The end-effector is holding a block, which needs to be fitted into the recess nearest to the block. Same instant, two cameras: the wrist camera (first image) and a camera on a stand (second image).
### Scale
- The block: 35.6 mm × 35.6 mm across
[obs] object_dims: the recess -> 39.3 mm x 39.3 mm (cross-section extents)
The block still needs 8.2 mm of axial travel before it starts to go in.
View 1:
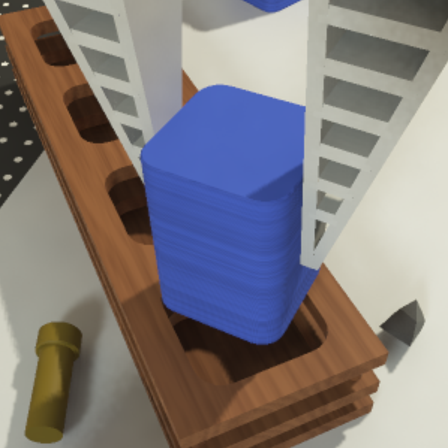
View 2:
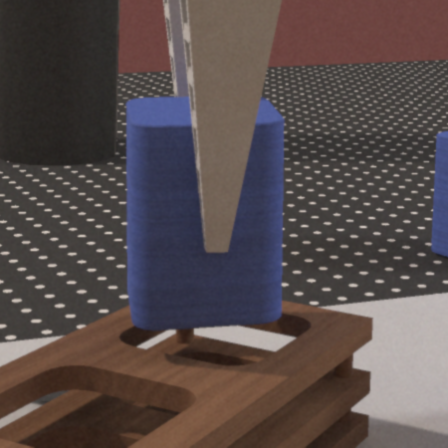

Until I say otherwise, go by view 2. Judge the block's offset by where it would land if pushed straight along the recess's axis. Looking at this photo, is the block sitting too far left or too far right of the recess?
It's sitting too far left.
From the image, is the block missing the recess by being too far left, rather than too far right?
Yes
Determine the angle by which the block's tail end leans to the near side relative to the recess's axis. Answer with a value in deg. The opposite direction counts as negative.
1
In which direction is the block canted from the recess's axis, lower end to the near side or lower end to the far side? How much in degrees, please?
1 degree to the far side
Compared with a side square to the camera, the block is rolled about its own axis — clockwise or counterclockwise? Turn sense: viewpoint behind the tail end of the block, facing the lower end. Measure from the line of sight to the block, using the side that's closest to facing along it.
counterclockwise
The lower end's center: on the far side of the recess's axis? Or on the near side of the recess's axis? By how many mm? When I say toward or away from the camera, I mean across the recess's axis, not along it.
2.7 mm to the near side
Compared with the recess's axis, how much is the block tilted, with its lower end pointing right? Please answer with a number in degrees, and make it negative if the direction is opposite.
1
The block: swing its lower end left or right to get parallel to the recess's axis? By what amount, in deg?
1 degree left
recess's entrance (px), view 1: (242, 312)
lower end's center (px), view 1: (242, 281)
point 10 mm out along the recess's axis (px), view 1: (242, 290)
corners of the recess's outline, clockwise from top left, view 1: (153, 286), (274, 245), (338, 340), (205, 394)
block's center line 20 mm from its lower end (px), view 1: (241, 229)
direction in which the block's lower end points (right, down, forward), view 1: [0.00, 0.67, 0.74]
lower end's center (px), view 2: (202, 302)
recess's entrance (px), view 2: (217, 330)
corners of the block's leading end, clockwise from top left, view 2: (126, 283), (262, 275), (285, 323), (133, 333)
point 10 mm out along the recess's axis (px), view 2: (218, 291)
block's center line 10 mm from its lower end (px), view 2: (202, 263)
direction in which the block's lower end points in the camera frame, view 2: [-0.03, 0.99, 0.15]
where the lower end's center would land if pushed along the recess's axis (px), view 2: (202, 334)
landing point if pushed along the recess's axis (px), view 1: (242, 299)
